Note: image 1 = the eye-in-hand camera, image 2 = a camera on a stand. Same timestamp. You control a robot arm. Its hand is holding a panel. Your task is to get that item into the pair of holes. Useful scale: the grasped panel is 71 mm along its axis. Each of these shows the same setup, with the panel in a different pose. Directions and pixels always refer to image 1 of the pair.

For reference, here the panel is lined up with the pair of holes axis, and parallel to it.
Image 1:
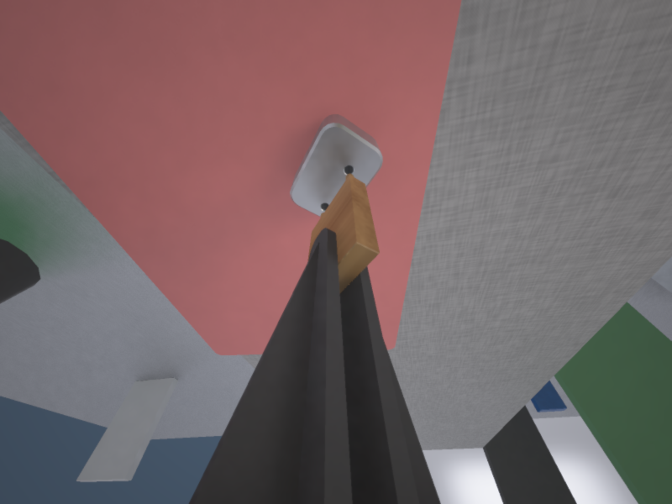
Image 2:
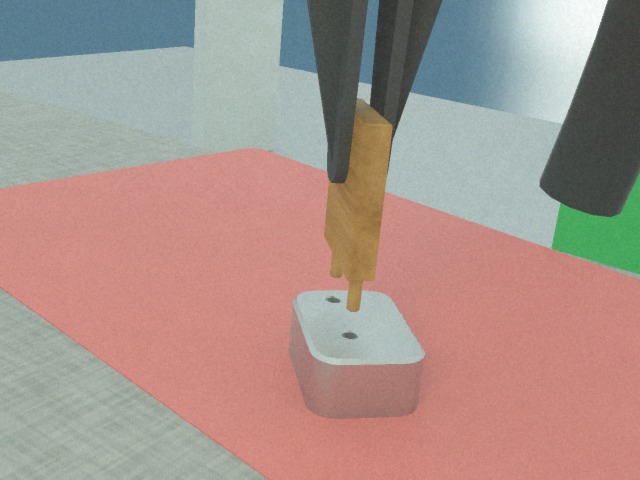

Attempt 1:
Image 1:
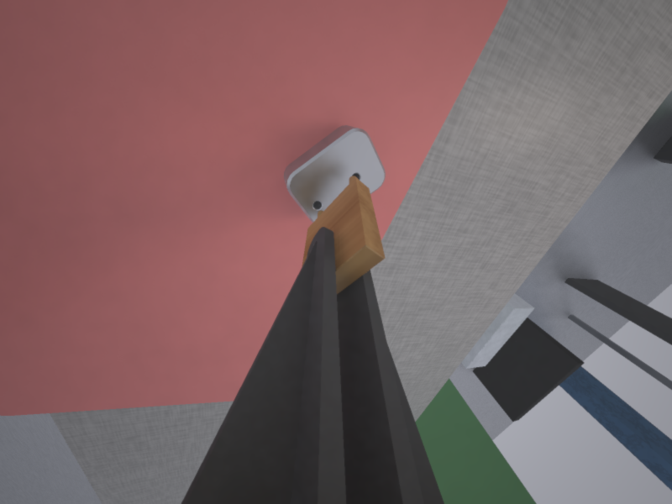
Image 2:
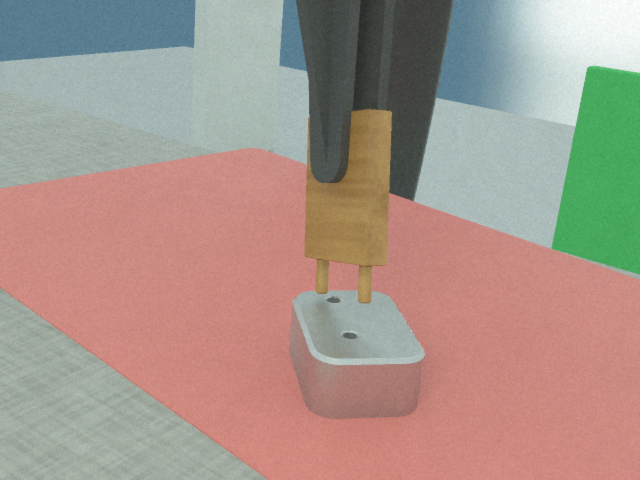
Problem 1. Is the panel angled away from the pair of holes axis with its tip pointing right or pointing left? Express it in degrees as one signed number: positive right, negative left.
16

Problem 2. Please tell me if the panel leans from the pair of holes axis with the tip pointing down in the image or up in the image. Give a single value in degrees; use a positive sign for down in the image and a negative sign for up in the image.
-9

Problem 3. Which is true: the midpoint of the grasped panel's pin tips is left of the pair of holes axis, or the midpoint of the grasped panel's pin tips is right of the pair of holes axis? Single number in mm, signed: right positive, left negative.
-2

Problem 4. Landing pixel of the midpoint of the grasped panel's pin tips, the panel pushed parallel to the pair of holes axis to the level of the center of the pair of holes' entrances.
(333, 193)

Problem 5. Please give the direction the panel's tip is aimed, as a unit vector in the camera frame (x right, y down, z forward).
[0.00, -0.66, 0.75]

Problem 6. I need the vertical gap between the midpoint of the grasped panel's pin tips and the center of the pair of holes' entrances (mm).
7

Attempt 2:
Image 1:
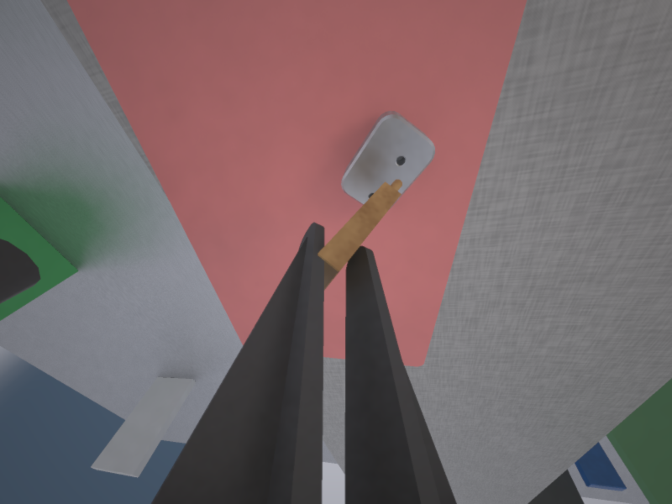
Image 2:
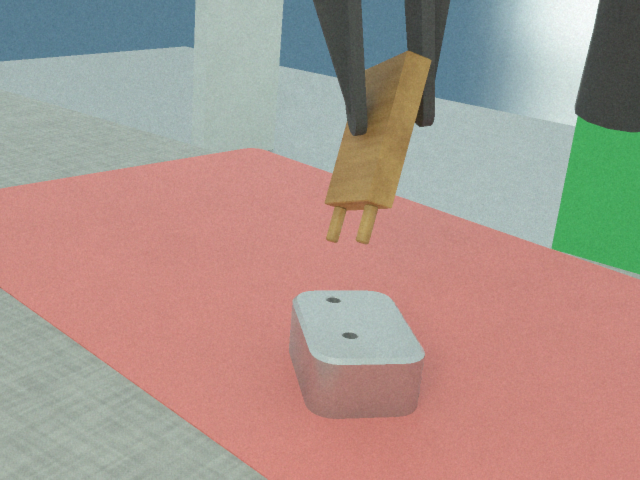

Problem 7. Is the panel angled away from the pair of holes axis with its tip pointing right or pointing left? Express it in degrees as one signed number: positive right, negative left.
27

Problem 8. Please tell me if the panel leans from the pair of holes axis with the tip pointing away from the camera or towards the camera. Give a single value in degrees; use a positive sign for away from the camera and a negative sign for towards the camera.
-7

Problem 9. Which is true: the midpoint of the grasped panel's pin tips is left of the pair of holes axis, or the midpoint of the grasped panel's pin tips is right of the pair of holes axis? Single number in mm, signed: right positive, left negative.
-1

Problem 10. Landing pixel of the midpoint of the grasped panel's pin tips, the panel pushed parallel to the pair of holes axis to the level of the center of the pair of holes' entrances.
(384, 183)

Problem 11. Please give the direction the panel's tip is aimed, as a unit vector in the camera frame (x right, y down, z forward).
[0.55, -0.63, 0.55]

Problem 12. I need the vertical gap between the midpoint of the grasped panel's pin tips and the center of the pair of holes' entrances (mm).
30
